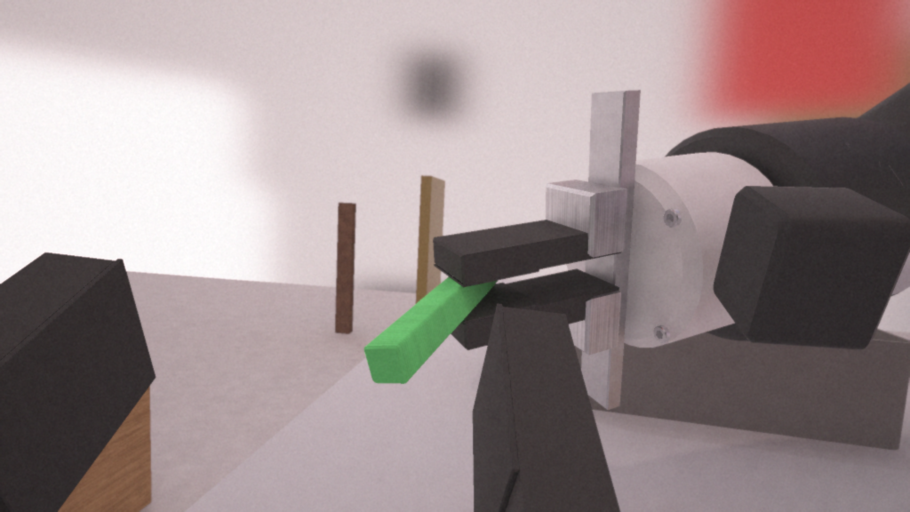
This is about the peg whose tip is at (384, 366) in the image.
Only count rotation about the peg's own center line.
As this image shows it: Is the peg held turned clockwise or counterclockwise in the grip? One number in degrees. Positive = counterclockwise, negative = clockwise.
10
